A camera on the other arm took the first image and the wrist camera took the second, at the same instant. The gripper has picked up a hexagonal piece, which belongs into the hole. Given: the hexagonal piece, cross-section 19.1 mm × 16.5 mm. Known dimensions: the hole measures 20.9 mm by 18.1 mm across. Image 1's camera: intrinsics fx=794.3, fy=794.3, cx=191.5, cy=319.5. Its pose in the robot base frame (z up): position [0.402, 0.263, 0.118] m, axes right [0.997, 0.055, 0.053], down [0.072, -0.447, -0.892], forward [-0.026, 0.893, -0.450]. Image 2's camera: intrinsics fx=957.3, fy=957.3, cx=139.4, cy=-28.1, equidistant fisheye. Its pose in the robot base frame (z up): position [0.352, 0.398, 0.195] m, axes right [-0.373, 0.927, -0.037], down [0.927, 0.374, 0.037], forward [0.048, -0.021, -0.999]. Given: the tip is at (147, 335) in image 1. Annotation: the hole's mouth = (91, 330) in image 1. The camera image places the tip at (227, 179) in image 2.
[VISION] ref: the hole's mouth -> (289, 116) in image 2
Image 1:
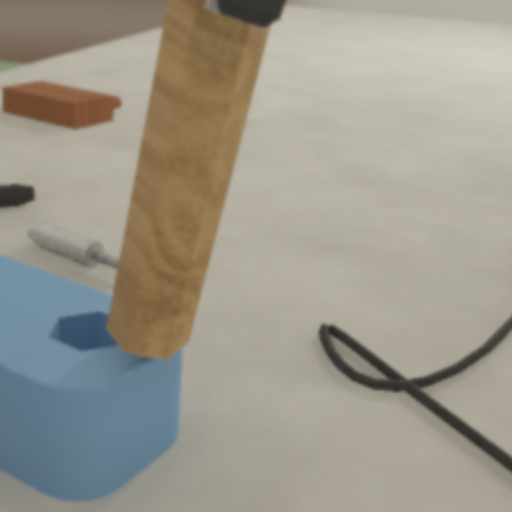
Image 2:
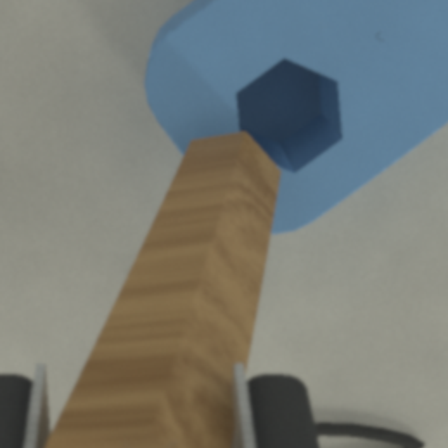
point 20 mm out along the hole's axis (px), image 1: (91, 251)
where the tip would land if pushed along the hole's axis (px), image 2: (226, 175)

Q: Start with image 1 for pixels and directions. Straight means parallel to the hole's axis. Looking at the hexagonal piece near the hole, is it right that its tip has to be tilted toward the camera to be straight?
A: Yes

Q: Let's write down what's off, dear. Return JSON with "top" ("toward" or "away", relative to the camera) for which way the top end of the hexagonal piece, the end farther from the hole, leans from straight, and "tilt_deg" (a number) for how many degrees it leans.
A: {"top": "toward", "tilt_deg": 7}
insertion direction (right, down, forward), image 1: [-0.05, 0.89, 0.45]
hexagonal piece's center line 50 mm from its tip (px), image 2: (182, 319)

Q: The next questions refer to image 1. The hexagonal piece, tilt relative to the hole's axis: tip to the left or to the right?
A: left

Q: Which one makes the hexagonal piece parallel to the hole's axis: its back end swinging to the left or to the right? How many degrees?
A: left, 9 degrees
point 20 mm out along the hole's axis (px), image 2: (304, 140)

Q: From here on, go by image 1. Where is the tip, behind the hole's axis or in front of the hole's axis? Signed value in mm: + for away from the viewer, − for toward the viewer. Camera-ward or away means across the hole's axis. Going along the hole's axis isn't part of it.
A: -8.0
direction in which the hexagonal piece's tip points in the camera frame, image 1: [-0.21, 0.82, 0.54]
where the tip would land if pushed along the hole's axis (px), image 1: (147, 347)

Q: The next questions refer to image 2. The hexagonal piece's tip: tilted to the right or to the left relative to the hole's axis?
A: right

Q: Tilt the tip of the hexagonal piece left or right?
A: Left

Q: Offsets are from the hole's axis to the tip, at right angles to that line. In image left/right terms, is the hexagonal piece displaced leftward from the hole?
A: Yes
